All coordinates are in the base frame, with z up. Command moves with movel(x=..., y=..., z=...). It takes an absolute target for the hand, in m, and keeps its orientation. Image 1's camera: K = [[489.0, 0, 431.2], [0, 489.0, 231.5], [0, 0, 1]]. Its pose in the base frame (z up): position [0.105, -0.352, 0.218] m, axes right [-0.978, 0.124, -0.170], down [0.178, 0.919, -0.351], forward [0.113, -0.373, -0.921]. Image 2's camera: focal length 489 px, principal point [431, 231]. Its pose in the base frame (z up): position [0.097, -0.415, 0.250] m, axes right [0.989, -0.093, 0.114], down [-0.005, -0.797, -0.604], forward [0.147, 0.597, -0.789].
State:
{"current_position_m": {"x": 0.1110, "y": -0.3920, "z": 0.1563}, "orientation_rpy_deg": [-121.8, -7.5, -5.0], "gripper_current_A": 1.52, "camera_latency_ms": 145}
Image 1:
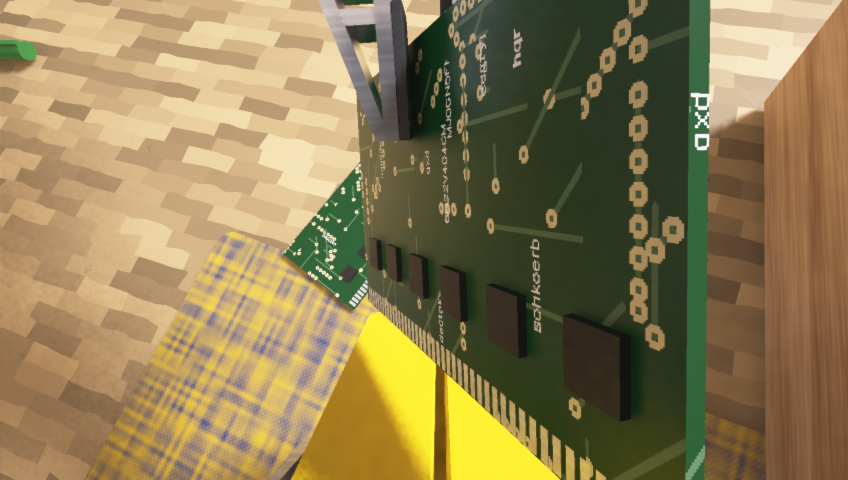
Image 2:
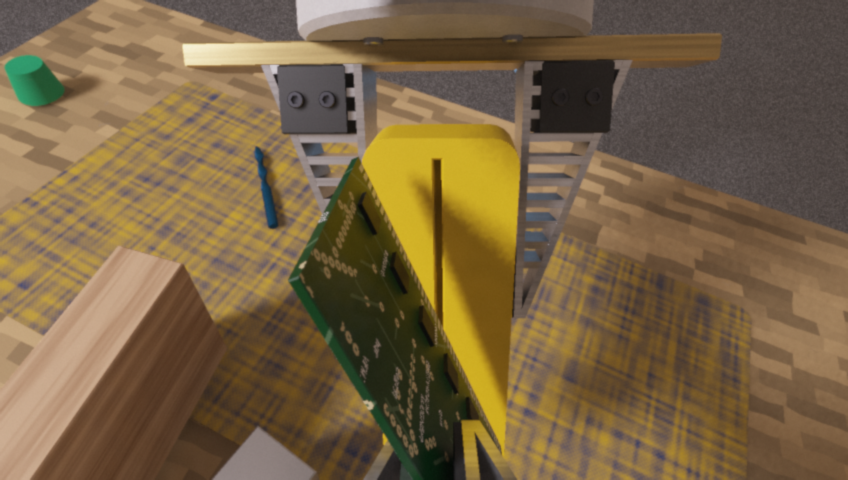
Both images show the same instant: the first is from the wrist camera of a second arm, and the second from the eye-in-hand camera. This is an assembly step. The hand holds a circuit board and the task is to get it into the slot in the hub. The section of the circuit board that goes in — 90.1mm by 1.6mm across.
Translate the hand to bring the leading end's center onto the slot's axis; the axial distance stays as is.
movel(x=0.1115, y=-0.3955, z=0.1501)
